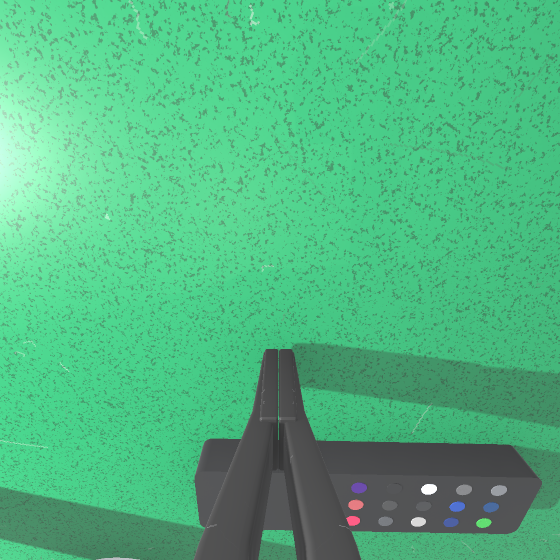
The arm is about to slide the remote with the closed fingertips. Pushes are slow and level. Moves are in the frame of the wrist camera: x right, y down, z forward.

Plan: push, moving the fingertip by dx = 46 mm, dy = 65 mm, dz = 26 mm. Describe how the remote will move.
It slides along with almost no turn.

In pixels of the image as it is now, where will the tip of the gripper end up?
(370, 484)
